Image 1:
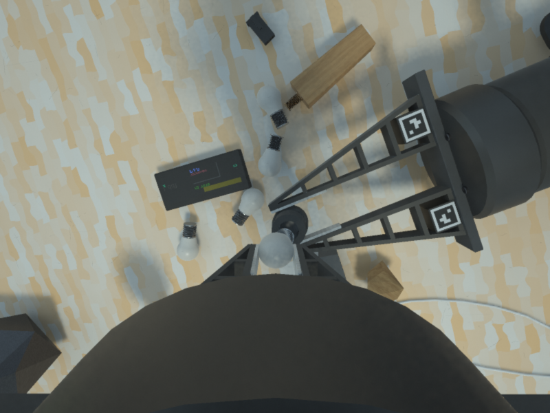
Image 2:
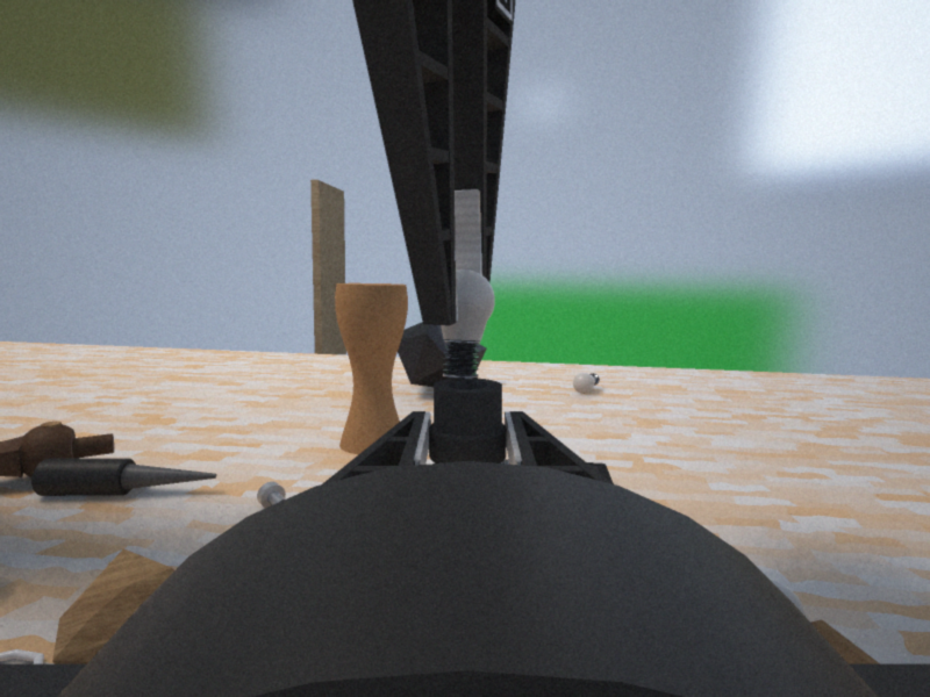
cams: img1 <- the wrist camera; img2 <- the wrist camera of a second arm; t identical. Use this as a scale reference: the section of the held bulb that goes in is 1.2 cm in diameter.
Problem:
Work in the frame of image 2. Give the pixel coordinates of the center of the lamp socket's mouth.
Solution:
[467, 384]
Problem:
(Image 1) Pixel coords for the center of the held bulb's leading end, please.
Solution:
[285, 236]
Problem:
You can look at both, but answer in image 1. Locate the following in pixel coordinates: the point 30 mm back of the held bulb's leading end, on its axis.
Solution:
[273, 253]
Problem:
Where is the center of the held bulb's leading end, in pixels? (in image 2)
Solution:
[460, 377]
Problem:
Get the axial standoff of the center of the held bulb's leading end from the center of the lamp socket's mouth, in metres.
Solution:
0.0018 m
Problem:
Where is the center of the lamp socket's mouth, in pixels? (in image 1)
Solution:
[288, 231]
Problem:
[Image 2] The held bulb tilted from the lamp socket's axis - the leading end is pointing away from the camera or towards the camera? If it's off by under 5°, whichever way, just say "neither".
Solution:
Towards
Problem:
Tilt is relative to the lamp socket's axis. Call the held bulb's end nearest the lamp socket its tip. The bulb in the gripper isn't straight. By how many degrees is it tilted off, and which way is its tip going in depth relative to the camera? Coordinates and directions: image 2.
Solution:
7°, tip toward the camera
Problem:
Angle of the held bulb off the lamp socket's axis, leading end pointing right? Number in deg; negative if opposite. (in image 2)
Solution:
-3
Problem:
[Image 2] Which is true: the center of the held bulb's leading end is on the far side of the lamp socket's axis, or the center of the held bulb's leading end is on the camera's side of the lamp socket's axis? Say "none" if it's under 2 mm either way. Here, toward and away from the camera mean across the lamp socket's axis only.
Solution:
Far side
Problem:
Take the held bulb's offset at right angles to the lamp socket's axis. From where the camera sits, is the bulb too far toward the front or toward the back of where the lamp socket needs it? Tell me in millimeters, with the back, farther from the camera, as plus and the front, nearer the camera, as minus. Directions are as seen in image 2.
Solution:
+3.2 mm
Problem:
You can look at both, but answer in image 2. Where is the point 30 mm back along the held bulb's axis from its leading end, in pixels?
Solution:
[464, 283]
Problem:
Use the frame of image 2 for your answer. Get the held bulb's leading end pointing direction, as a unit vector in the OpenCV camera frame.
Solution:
[-0.05, 1.00, 0.02]
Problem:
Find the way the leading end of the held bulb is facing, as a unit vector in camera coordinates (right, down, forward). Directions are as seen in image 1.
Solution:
[0.23, -0.19, 0.95]
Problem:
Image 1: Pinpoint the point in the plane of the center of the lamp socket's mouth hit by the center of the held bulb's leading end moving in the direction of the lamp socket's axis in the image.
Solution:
[285, 236]
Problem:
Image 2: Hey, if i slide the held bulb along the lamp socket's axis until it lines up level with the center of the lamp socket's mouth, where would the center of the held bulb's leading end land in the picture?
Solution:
[460, 382]
